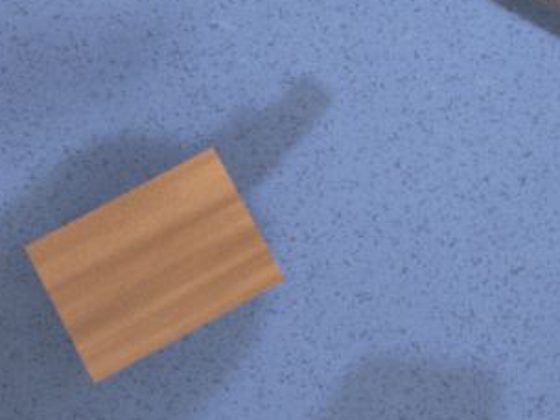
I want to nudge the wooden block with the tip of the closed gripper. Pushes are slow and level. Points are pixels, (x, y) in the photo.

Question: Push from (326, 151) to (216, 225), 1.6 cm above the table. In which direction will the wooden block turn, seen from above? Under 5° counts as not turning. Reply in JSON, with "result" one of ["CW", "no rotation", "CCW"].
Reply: {"result": "no rotation"}
